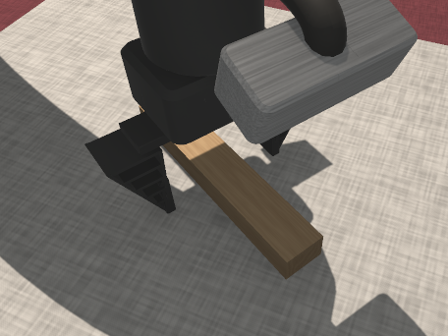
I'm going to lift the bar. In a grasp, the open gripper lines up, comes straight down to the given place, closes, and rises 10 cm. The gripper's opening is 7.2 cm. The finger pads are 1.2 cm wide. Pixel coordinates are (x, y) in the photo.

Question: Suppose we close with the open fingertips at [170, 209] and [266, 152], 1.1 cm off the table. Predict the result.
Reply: It's held firmly, and lifts cleanly.
